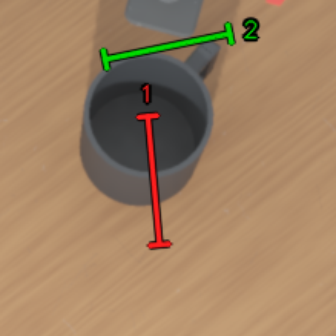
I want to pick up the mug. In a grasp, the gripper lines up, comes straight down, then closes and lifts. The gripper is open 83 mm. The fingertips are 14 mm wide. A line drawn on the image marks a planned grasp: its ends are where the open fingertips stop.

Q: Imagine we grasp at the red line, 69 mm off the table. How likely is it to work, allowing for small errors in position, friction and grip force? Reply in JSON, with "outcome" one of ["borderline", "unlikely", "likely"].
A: {"outcome": "likely"}
